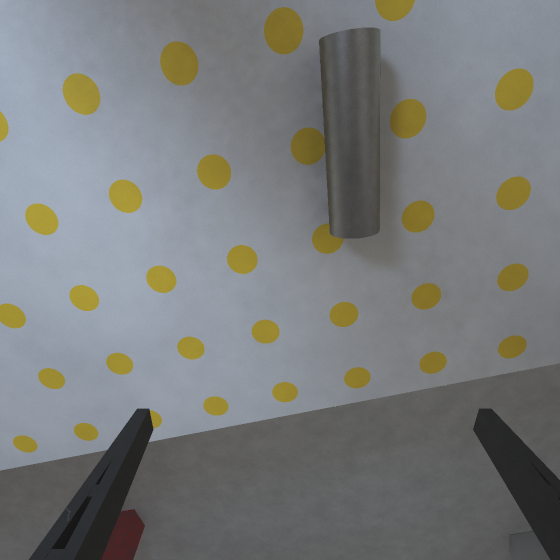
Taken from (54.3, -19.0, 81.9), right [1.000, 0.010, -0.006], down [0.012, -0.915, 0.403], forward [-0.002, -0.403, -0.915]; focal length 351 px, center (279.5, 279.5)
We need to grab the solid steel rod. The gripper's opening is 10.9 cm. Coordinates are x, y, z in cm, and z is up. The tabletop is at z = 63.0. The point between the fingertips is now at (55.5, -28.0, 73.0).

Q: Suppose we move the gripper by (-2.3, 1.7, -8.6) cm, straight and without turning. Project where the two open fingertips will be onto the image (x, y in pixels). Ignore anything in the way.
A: (159, 273) and (361, 272)

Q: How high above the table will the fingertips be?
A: 1.4 cm

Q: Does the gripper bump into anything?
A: No.

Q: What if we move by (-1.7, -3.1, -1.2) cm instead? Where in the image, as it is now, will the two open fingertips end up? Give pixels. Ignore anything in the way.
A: (130, 455) and (401, 455)

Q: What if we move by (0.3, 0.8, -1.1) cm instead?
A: (168, 377) and (474, 377)

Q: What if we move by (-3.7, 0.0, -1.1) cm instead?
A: (62, 394) and (360, 394)

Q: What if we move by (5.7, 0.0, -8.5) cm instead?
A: (305, 304) and (501, 303)

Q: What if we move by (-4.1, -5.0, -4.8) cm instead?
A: (118, 419) and (327, 419)

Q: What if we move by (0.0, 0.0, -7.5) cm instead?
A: (199, 311) and (404, 311)

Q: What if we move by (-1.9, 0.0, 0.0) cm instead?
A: (94, 418) and (418, 418)
